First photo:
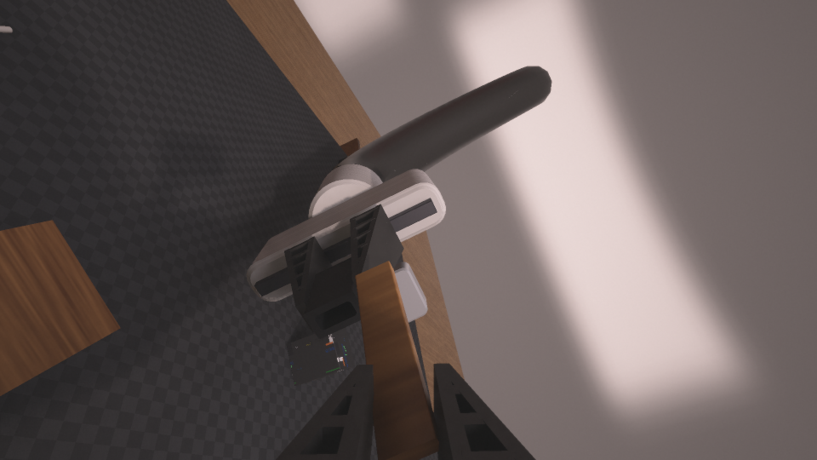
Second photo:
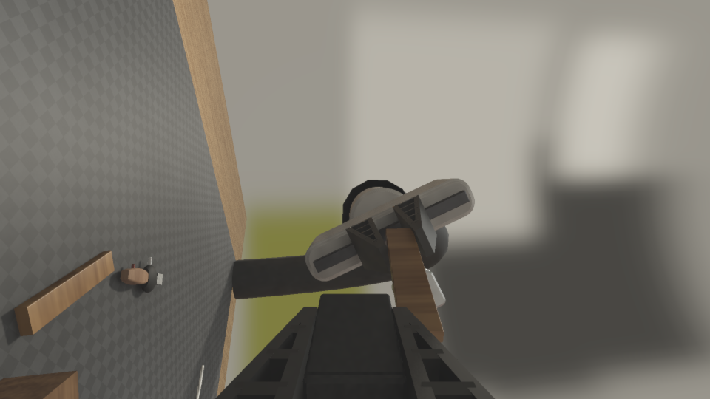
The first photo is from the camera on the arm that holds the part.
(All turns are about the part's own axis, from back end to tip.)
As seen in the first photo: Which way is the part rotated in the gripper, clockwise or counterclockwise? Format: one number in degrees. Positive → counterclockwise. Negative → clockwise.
22
